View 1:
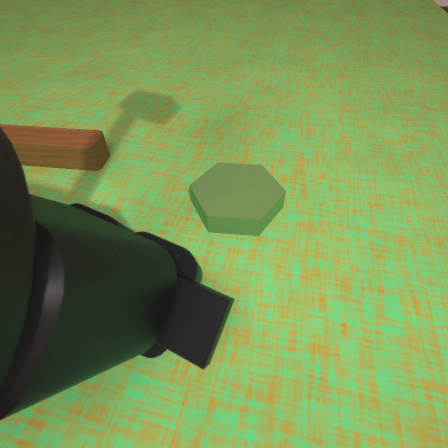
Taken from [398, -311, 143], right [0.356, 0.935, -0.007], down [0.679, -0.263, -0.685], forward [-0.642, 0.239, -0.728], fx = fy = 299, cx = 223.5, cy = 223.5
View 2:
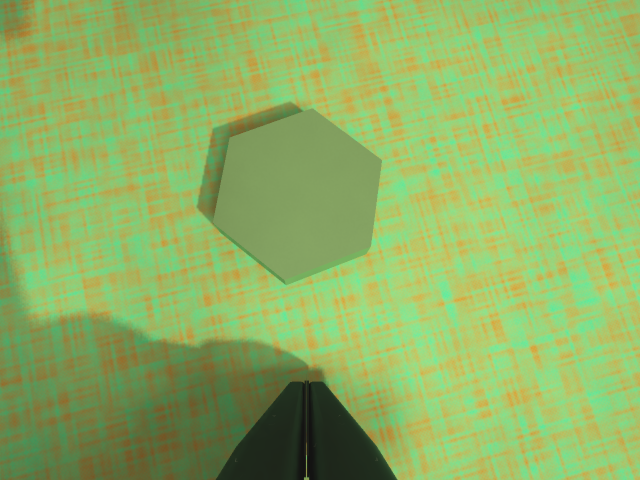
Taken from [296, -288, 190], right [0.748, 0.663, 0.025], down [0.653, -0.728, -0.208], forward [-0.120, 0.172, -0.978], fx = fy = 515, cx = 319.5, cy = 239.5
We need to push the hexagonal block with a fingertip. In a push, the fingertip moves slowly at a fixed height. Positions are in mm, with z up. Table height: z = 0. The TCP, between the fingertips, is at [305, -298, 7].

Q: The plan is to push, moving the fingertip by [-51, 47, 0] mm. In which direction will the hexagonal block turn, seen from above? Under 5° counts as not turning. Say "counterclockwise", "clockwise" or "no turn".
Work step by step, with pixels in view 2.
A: The push goes from [306, 390] to [287, 195].
In view 2, it goes mostly up.
The center of mass is at [299, 196].
The push's line passes left of the center of mass.
Pushing up, left of the center of mass, turns it clockwise.
Answer: clockwise

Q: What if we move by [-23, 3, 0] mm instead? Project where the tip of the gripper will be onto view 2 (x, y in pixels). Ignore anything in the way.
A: [263, 337]
